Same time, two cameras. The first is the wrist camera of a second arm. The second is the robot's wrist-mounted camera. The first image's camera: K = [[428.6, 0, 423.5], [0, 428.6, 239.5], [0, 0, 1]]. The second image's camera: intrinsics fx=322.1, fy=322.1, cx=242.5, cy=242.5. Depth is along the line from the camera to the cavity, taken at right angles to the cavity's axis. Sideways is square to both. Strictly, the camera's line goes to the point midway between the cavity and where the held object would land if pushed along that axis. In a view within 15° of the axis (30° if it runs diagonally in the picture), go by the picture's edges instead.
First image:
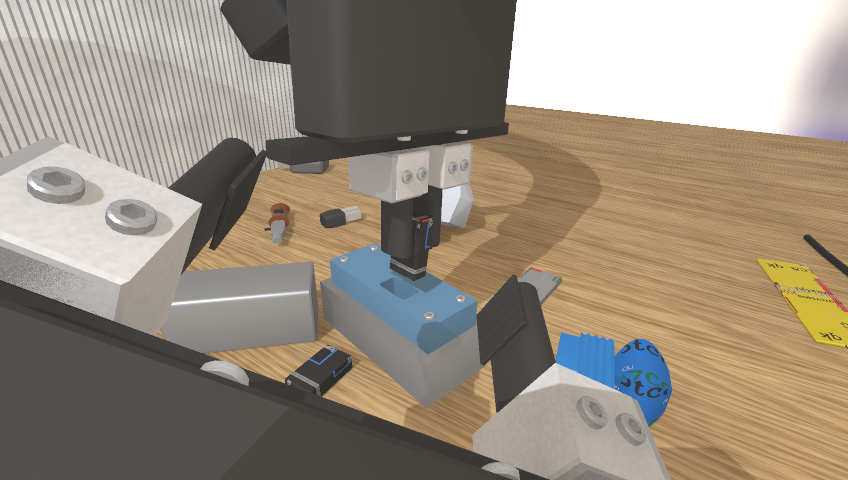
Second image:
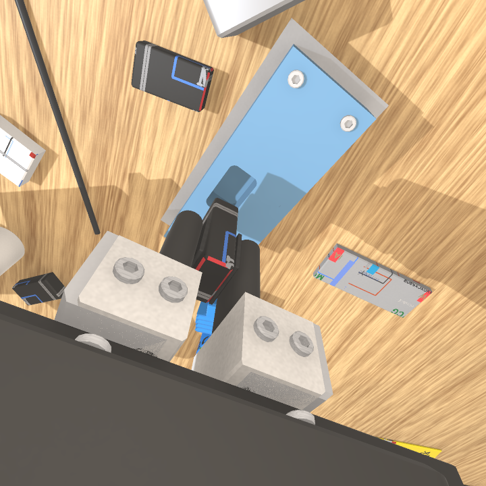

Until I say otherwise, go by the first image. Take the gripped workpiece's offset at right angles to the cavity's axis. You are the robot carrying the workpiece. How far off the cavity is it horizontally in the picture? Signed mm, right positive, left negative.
+3.8 mm

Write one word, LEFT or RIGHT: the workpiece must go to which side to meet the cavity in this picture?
LEFT

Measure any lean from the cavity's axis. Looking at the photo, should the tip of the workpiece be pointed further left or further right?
It should be pointed further right.

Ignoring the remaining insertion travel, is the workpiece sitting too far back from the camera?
No.

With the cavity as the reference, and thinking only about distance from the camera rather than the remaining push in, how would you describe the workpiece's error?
Closer to the camera than the target

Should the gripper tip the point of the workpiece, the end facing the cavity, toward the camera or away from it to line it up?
Away from it

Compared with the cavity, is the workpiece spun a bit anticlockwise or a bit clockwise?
anticlockwise
